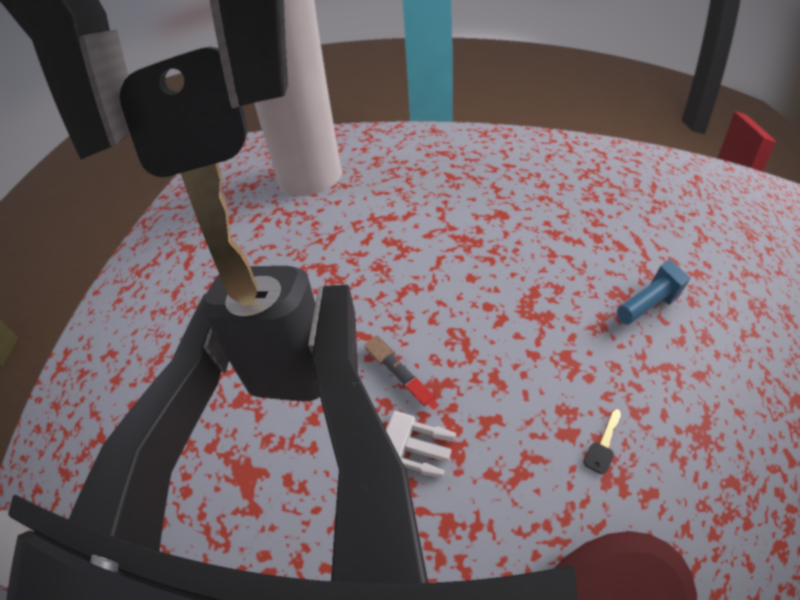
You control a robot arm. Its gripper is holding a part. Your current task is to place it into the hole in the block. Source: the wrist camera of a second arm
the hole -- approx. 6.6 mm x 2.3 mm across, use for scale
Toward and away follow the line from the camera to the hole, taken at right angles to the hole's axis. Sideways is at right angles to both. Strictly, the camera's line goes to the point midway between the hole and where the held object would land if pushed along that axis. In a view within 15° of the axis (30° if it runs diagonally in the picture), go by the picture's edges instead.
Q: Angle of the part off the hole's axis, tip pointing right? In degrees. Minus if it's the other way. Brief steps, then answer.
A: Tip at (248, 302)
30 mm back along its center line: (198, 164)
If it were straight, that would be at (197, 165)
The difference has a component of 0.8 px right
At about 6.14 px/mm, that's 0.8 / 6.14 = 0.1 mm
Its tail end leans asin(0.1 / 30) = 0° that way
=> 0
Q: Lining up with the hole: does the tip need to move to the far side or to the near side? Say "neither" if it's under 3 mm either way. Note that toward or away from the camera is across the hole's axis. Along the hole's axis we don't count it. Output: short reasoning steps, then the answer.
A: Tip at (248, 302), hole at (252, 294)
Gap along the axis ≈ 0.2 mm
Pushed straight in, it lands at (248, 302)
Its miss has a component of 5.7 px to the near side
Scale that way ≈ 2.96 px/mm
Offset = 5.7 / 2.96 = 1.9 mm
=> neither
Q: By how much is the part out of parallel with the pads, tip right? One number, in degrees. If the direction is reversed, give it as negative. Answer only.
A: 0
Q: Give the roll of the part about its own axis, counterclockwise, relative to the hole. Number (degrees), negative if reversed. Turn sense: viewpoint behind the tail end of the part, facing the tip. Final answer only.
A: 16
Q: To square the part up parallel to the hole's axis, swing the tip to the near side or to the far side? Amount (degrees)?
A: 0°
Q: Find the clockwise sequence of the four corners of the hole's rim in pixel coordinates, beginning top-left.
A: (241, 291), (268, 291), (265, 298), (237, 298)
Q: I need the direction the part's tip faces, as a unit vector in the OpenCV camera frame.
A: [0.07, 0.73, 0.68]
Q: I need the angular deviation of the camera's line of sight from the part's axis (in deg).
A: 53°
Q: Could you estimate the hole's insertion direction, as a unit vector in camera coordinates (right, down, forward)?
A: [0.07, 0.73, 0.68]
